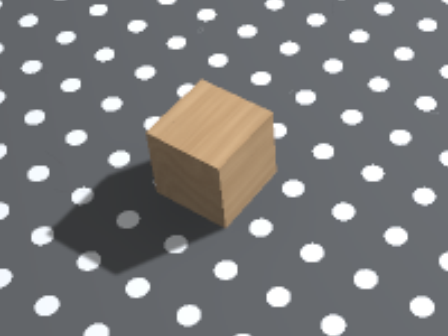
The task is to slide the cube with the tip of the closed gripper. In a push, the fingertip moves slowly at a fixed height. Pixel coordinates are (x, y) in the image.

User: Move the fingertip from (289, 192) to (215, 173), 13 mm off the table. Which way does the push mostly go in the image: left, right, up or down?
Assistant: left

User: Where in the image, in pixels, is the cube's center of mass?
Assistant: (213, 153)

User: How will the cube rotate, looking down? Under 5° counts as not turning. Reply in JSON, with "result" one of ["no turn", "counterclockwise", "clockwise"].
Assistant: {"result": "clockwise"}
